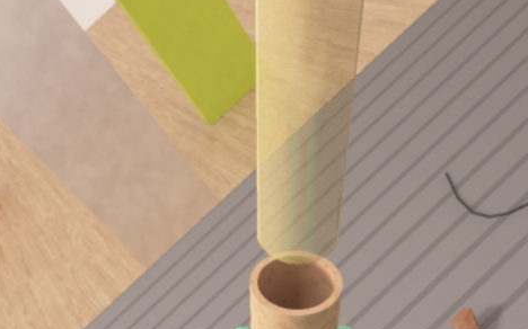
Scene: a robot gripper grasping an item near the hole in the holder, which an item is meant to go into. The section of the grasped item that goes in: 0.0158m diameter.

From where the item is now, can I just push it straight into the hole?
Yes. It's lined up and straight, so guide it straight in.
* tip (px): [297, 239]
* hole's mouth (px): [296, 281]
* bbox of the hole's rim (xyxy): [257, 255, 335, 309]
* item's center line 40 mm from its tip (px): [307, 41]
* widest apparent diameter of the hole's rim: 78 px
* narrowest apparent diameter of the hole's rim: 54 px
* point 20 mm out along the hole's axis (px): [299, 205]
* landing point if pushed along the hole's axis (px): [296, 281]
